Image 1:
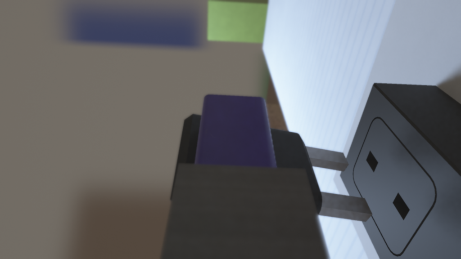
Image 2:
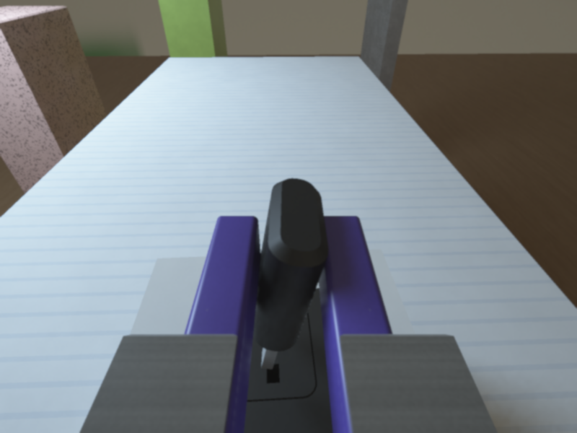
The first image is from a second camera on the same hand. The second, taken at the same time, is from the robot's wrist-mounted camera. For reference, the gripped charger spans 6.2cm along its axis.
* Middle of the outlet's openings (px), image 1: [385, 181]
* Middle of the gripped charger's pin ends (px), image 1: [354, 184]
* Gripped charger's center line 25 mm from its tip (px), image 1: [287, 173]
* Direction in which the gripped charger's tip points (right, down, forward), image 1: [0.97, 0.17, 0.16]
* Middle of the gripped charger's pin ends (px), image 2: [268, 333]
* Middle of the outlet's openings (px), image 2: [272, 346]
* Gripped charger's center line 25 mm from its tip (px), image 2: [278, 293]
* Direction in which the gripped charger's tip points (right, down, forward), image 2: [-0.17, 0.77, 0.62]
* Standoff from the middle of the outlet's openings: 10.7 mm
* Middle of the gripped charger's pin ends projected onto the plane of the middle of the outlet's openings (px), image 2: [269, 347]
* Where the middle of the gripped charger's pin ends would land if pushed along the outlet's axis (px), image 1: [384, 184]
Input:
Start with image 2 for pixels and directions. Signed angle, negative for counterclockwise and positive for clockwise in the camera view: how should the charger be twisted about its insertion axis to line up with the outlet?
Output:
-3°
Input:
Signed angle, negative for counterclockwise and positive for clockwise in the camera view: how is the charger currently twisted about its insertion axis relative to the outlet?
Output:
3°
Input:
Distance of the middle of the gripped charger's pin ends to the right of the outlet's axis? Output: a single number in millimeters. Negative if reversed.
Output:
-1.2
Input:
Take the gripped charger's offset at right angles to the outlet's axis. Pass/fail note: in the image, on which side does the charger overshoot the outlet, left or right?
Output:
Left
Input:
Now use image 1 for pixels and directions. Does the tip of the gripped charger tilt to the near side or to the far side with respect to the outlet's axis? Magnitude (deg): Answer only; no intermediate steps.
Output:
7 degrees to the far side
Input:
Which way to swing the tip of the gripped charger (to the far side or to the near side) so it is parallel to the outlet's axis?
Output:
Near side
